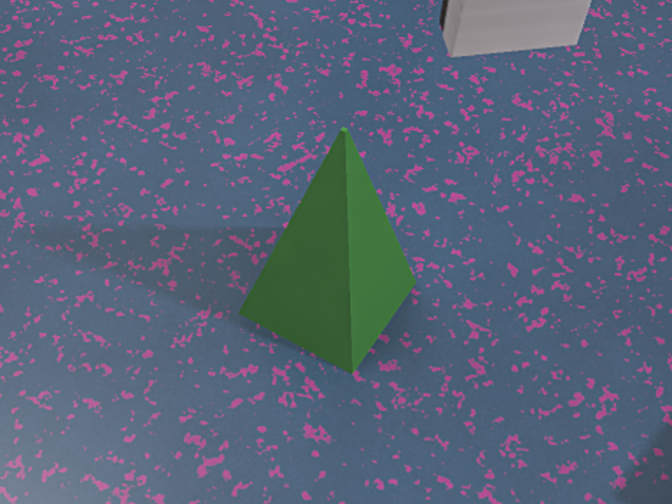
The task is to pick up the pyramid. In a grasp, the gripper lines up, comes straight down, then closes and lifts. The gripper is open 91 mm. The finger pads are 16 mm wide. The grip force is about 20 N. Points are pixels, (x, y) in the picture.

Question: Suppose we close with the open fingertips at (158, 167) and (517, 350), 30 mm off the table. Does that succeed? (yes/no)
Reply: yes
